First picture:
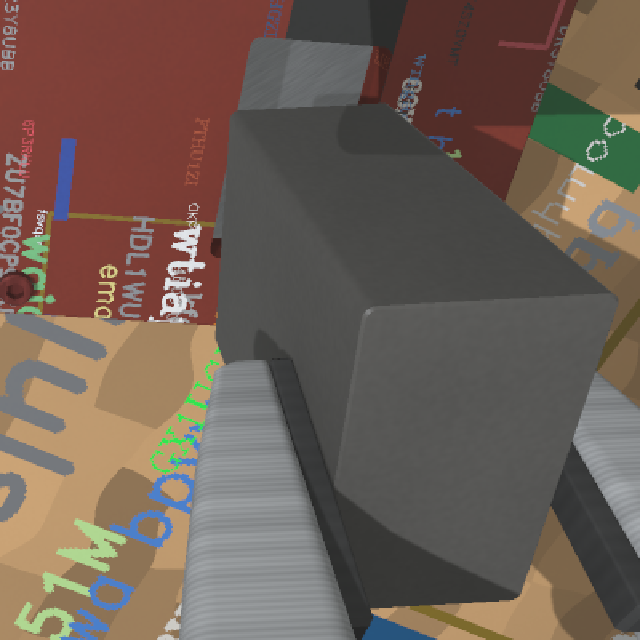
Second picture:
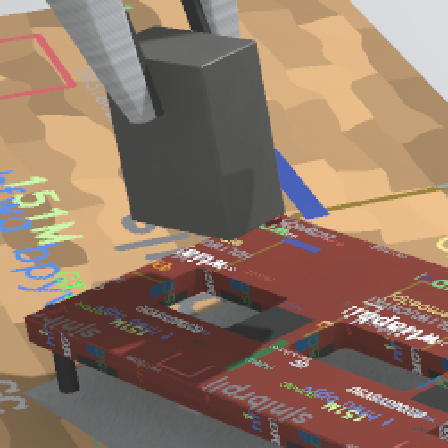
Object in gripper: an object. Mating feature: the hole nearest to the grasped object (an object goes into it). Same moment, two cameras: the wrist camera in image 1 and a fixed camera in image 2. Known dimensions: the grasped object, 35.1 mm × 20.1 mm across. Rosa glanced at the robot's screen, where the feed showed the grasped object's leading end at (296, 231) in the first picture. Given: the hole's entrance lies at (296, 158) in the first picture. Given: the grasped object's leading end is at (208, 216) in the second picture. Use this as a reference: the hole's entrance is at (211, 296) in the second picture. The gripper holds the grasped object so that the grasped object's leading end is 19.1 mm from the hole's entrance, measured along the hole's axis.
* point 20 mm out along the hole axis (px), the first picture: (340, 215)
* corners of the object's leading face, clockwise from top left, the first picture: (230, 110), (391, 102), (353, 334), (214, 342)
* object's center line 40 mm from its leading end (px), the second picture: (179, 62)
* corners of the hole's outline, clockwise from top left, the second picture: (134, 294), (199, 266), (290, 299), (225, 328)
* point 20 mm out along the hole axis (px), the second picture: (200, 222)
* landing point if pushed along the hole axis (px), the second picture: (219, 287)
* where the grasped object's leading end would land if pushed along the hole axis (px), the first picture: (259, 175)
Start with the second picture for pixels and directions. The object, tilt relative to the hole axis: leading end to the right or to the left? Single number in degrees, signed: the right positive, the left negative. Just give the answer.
1.5
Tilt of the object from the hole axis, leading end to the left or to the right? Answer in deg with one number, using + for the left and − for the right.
-1.5
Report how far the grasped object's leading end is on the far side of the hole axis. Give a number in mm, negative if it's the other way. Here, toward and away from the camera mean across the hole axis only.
5.5
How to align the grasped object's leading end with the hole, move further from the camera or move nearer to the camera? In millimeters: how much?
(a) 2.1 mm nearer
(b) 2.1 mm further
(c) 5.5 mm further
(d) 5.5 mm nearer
d
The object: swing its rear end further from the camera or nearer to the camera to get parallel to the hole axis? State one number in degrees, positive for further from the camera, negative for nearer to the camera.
-0.6
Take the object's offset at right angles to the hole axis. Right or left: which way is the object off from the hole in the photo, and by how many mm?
Right, 2.2 mm
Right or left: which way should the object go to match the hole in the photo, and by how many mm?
Left, 2.2 mm
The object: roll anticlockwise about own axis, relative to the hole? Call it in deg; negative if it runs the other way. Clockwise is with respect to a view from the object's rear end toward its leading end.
7.2
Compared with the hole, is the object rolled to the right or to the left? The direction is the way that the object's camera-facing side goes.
right
